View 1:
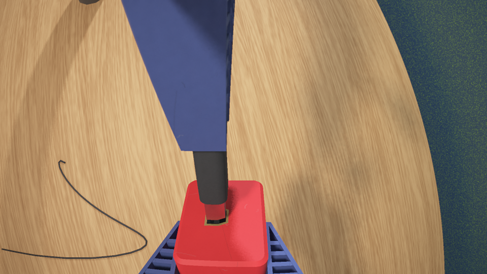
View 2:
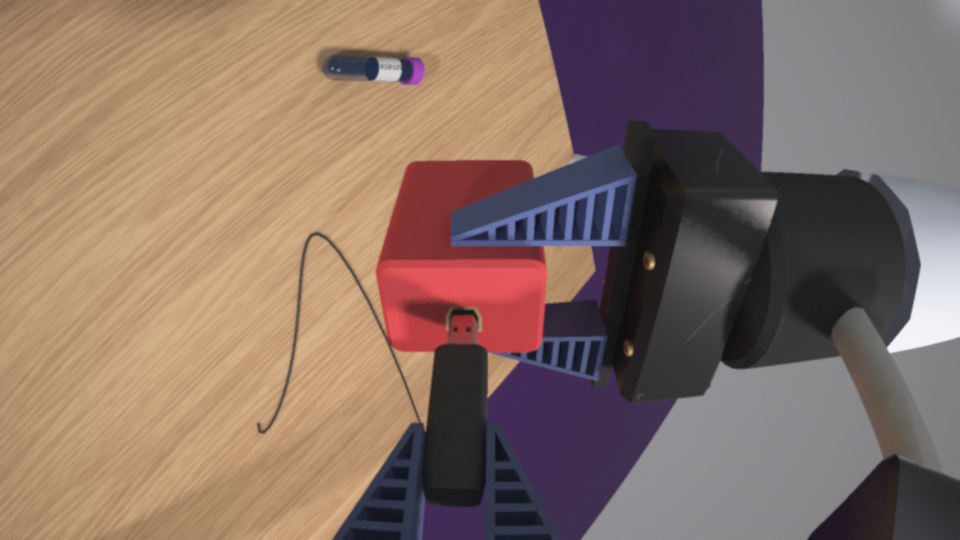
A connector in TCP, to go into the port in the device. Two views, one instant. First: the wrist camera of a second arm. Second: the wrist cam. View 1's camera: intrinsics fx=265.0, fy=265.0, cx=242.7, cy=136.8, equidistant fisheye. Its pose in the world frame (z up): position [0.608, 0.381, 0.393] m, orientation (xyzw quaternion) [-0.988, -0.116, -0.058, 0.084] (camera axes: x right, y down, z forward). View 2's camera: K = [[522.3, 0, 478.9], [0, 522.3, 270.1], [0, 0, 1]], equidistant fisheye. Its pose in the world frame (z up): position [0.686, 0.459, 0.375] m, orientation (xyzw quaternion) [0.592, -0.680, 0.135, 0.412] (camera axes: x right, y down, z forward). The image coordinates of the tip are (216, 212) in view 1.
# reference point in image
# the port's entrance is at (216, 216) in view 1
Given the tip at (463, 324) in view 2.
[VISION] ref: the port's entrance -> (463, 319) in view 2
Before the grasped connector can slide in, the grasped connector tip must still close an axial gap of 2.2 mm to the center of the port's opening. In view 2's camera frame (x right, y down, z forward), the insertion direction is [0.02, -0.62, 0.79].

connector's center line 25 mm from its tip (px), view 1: (211, 164)
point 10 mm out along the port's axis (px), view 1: (215, 199)
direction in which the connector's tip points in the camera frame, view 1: [0.00, 0.84, 0.55]
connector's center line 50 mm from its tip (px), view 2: (453, 483)
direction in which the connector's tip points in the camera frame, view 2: [0.02, -0.62, 0.79]
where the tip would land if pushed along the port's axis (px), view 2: (463, 319)
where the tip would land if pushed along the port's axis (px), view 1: (216, 216)

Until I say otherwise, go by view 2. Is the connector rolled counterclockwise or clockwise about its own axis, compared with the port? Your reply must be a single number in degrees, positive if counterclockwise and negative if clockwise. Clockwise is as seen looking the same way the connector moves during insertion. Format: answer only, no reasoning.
0

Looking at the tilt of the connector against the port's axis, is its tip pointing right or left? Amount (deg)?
0°

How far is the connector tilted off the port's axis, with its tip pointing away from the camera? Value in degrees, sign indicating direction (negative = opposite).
0
